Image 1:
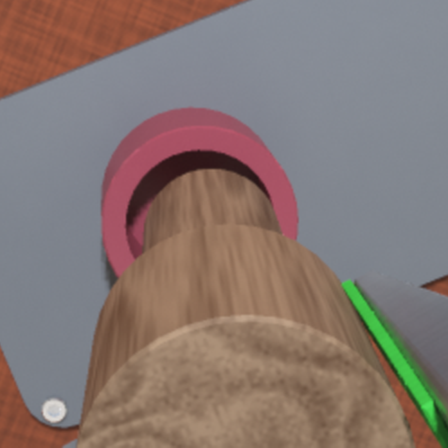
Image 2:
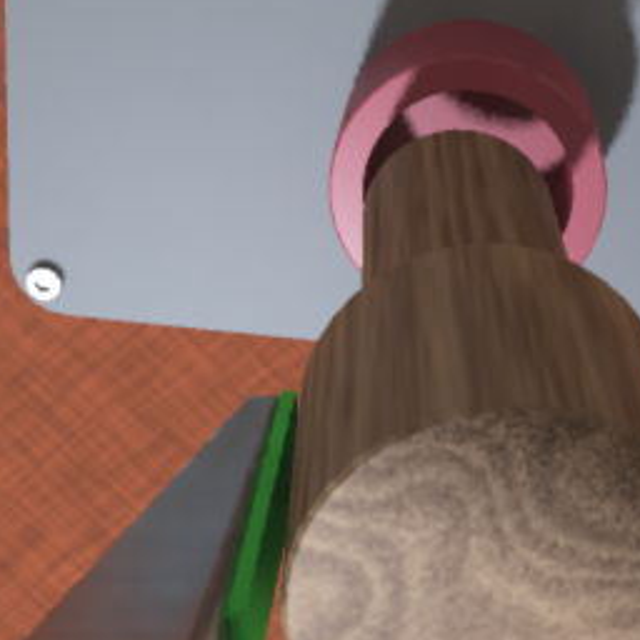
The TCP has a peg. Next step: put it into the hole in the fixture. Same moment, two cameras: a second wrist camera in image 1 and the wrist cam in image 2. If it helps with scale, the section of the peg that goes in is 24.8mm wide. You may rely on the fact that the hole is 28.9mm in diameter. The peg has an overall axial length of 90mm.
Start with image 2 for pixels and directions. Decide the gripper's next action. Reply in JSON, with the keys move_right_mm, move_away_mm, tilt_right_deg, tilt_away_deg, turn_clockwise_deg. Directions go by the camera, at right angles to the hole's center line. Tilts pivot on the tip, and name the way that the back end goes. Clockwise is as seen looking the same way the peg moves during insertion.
{"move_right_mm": 1.3, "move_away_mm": -0.2, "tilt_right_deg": -3, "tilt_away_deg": 0, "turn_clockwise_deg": 0}

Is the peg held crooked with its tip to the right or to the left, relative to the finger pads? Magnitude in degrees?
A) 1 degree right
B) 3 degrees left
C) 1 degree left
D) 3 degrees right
B
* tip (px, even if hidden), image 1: (210, 233)
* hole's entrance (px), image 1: (200, 223)
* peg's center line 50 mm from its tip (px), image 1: (225, 338)
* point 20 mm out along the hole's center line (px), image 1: (210, 254)
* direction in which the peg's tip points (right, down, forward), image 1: [0.00, -0.10, 0.99]
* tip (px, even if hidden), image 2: (457, 218)
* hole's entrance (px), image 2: (468, 194)
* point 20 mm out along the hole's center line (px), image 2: (467, 246)
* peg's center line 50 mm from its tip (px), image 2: (480, 388)
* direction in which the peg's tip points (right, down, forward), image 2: [-0.07, -0.45, 0.89]
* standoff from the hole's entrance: 9.3 mm
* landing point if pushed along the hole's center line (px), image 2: (458, 194)
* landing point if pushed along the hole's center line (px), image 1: (206, 220)

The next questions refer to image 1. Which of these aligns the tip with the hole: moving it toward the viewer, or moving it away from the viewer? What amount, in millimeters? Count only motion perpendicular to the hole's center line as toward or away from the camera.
away, 0.3 mm

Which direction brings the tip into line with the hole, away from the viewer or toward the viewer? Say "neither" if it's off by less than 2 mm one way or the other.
neither

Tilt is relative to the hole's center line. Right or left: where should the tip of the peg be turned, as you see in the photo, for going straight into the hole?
left

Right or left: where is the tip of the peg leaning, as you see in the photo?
right
